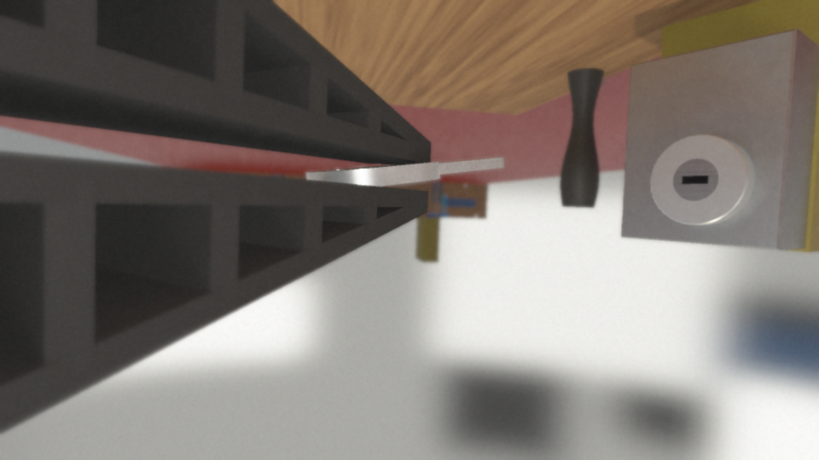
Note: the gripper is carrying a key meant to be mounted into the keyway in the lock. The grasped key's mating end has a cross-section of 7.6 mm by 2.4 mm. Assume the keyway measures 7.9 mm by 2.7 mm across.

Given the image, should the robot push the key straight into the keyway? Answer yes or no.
No. Swing the key's back end 10° up in the image and 6° closer to the camera, pivoting on its tip. Move the key 2 mm up in the image and 11 mm closer to the camera. Then slide it straight in.
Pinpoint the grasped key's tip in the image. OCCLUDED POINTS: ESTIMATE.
(500, 162)
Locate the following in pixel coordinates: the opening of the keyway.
(695, 179)
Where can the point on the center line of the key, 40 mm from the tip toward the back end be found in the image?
(345, 177)
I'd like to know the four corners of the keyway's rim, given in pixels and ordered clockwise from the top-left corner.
(682, 175), (708, 175), (708, 184), (681, 184)
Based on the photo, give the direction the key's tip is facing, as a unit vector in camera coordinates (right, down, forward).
[0.87, -0.15, 0.47]
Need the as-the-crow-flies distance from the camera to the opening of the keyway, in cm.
18.0 cm
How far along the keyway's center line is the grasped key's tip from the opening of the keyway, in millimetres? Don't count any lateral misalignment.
79 mm
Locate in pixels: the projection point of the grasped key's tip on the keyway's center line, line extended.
(538, 157)
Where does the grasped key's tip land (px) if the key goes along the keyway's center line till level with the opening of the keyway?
(659, 181)
